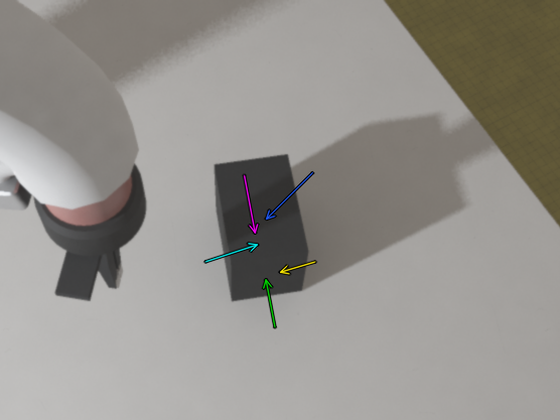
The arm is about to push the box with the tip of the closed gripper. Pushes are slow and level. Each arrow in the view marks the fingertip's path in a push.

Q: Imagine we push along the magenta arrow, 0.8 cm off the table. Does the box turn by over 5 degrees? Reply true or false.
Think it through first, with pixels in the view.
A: The push goes from (244, 175) to (255, 232).
In the view, it goes mostly down.
The center of mass is at (259, 229). Projected to the push's height, it's at (258, 246).
The push's line passes through the center of mass.
Pushing down, through the center of mass, slides it with almost no turn.
Answer: false
